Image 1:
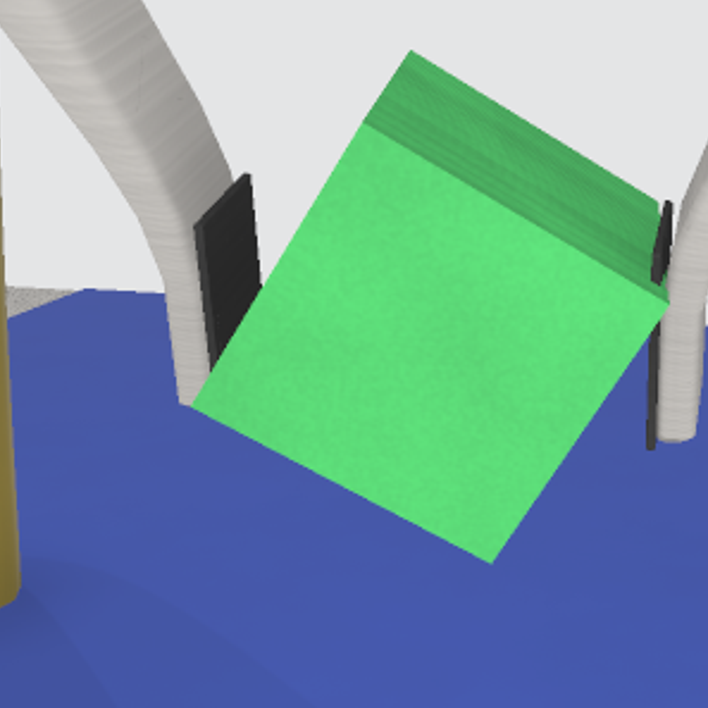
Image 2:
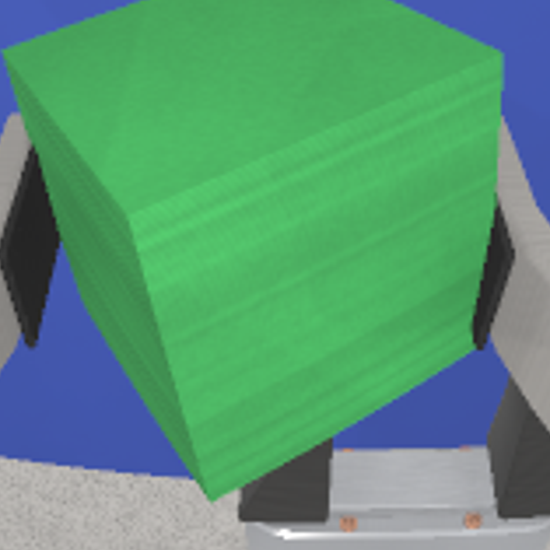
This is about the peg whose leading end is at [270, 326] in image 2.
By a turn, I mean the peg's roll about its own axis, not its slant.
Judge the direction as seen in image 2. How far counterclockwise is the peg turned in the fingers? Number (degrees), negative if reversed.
31
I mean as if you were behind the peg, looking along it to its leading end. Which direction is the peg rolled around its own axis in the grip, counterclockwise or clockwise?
counterclockwise
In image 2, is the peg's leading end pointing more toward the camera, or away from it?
away
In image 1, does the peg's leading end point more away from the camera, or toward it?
toward
